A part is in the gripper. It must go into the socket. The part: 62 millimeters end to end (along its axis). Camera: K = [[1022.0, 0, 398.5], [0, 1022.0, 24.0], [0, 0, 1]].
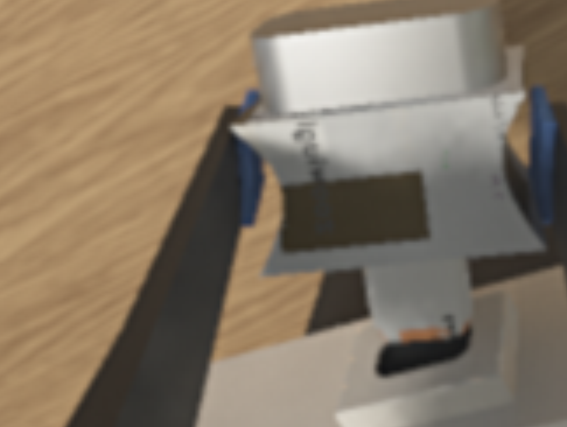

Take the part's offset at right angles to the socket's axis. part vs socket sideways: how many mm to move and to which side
2.3 mm, left

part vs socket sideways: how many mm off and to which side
2.3 mm, right

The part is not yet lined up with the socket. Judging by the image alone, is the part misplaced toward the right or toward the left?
Toward the right

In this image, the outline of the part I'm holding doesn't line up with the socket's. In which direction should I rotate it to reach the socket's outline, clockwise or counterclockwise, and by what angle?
Clockwise, 5°.

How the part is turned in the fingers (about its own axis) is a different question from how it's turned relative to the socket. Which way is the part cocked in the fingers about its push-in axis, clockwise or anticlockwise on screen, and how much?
clockwise, 6°

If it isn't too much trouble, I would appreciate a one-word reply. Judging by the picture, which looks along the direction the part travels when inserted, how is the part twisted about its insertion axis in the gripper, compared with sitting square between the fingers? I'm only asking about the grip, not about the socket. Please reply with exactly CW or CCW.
CW

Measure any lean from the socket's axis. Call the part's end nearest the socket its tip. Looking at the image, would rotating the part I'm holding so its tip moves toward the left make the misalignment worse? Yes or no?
Yes

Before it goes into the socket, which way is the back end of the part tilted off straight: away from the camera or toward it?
The back end is tilted 5° away from the camera.

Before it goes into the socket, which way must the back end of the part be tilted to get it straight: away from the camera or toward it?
The back end must be tilted 5° toward the camera.
